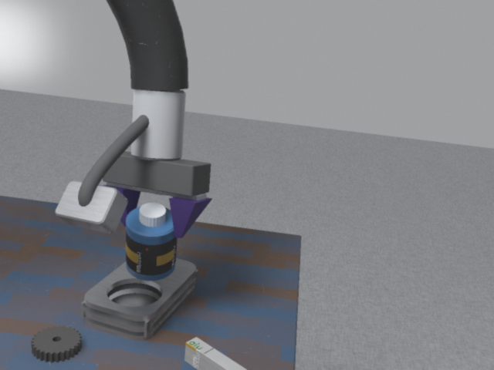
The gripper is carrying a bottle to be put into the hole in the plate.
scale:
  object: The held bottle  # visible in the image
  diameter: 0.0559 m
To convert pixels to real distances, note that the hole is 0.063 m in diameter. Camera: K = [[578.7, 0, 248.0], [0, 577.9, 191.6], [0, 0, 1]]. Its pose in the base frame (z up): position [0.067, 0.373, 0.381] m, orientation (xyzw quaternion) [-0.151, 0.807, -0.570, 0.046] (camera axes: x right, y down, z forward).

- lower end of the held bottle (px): [150, 265]
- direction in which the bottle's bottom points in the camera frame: [-0.12, 0.82, 0.56]
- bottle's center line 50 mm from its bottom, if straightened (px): [152, 225]
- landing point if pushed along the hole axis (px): [149, 289]

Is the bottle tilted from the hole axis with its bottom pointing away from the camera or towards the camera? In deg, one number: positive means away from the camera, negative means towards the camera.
14

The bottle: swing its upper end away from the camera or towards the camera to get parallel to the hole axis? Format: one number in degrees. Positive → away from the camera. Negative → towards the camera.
14

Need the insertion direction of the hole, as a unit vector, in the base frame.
[0.00, 0.00, -1.00]

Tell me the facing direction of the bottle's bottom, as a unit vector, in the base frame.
[0.09, -0.22, -0.97]

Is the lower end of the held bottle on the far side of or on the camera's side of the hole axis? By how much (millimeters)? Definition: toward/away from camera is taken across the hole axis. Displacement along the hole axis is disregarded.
far side, 6 mm

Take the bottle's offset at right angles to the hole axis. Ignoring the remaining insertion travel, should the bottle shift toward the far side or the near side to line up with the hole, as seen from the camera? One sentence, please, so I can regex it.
It should shift toward the near side.

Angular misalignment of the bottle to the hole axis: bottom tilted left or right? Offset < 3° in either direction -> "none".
none

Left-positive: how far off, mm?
-17 mm

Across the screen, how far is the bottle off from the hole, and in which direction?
17 mm to the right
